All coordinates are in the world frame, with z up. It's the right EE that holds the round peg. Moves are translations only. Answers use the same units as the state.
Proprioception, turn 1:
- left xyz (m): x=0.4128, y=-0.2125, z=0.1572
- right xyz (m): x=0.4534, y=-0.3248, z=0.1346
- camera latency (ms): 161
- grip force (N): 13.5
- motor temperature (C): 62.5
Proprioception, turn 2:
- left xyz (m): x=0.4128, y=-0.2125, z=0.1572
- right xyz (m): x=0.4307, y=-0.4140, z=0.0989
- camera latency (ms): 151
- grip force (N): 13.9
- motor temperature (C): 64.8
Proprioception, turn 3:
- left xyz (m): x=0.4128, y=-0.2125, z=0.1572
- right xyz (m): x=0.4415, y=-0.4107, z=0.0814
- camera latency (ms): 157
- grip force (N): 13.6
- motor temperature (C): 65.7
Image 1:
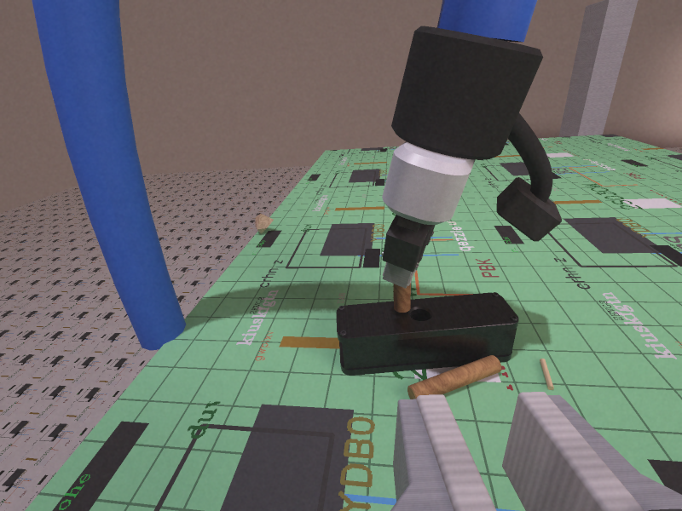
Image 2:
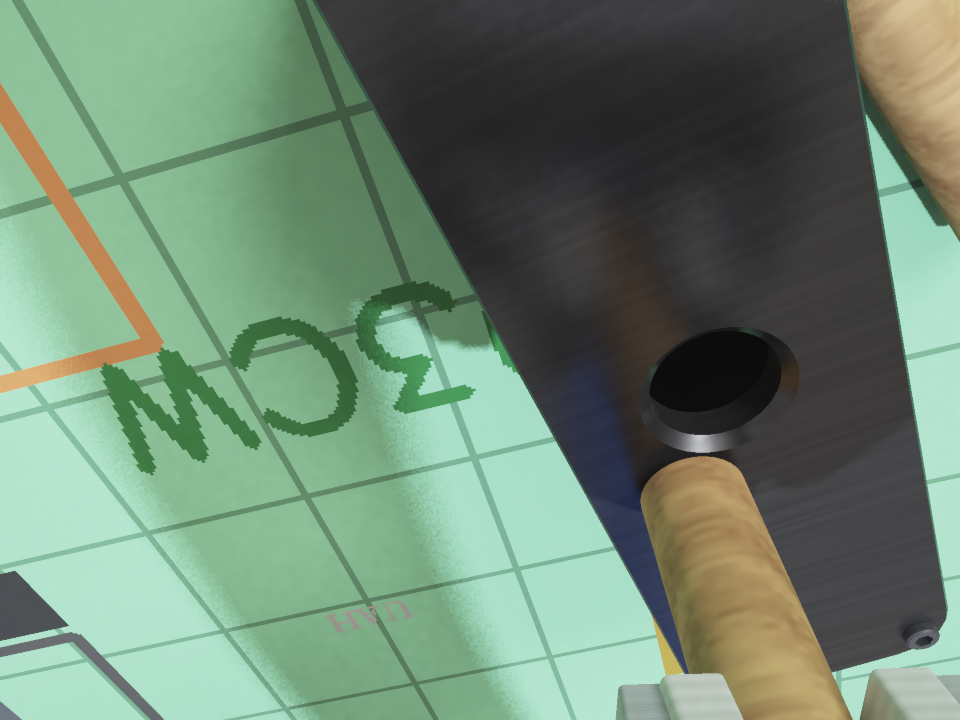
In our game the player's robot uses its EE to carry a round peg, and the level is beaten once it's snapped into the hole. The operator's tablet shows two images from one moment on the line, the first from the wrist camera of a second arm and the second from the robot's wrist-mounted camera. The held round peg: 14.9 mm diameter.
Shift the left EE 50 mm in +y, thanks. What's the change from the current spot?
x=0.0000, y=0.0500, z=0.0000

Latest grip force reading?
13.6 N

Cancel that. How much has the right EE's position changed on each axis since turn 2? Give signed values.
x=0.0108, y=0.0033, z=-0.0175
